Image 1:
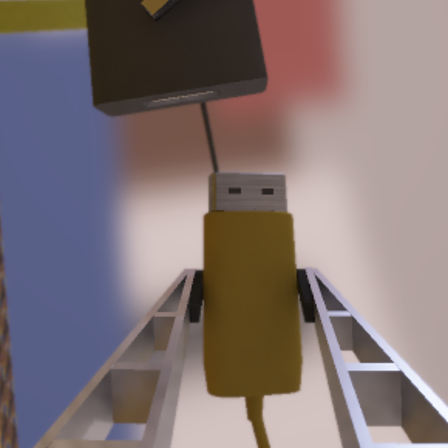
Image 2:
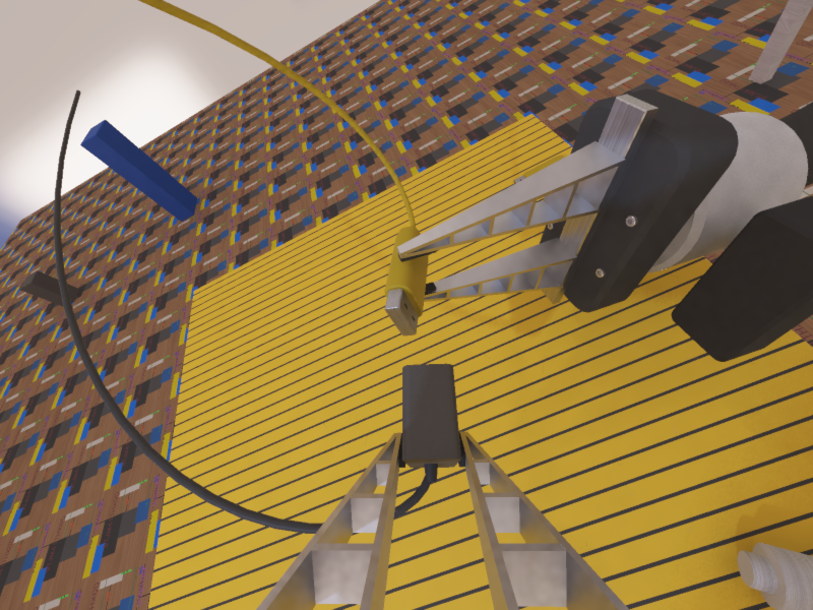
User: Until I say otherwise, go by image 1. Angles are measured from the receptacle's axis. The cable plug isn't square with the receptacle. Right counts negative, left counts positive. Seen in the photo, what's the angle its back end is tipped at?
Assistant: 8°

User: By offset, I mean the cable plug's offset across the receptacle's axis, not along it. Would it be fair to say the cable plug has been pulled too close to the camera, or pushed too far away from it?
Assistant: pushed

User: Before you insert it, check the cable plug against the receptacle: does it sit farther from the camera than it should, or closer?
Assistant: Farther

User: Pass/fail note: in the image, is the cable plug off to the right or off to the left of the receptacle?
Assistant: Off to the right

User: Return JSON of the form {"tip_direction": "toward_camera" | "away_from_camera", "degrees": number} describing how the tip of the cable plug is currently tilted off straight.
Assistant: {"tip_direction": "away_from_camera", "degrees": 6}

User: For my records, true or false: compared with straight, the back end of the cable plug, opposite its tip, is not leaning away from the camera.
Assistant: True
